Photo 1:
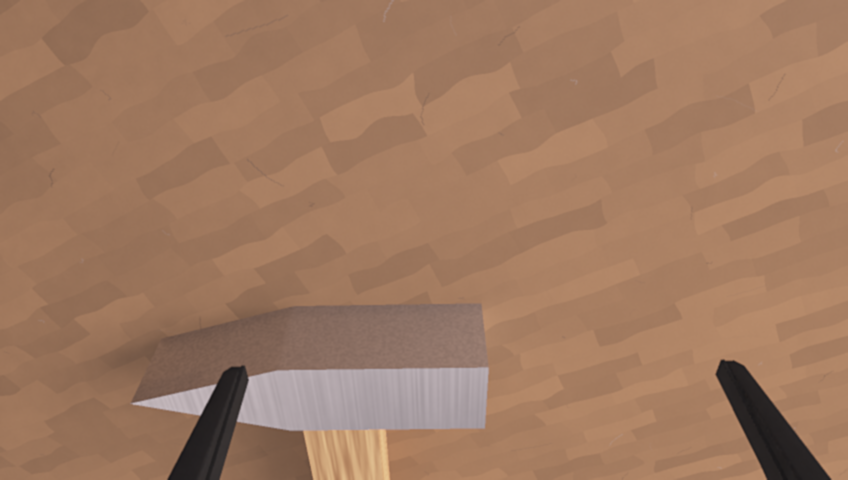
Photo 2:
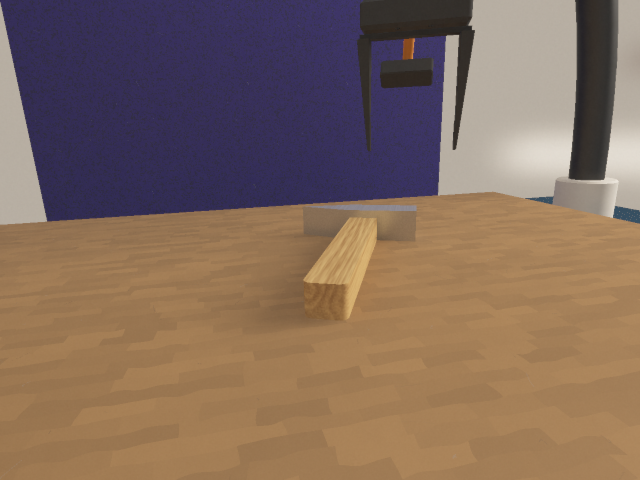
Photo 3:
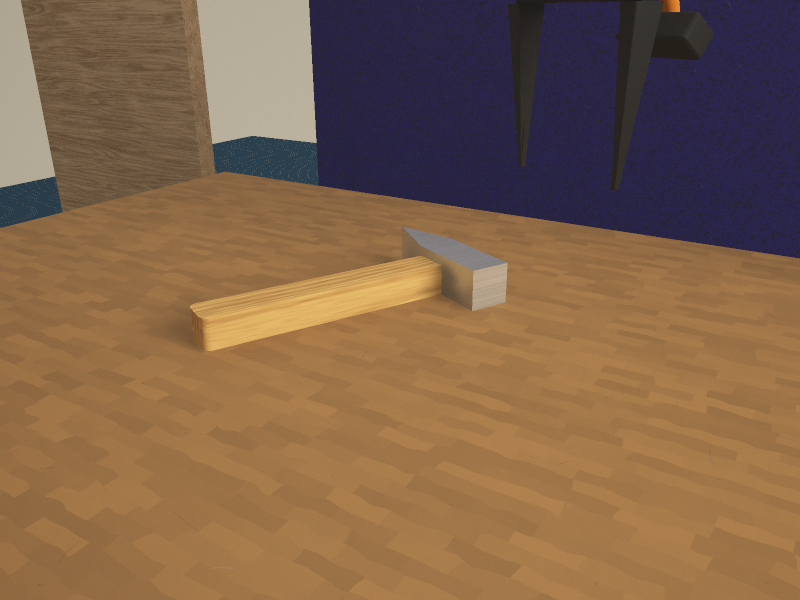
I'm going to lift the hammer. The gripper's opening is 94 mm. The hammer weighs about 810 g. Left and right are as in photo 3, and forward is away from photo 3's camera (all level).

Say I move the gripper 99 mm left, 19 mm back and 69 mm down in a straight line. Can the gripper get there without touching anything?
No.
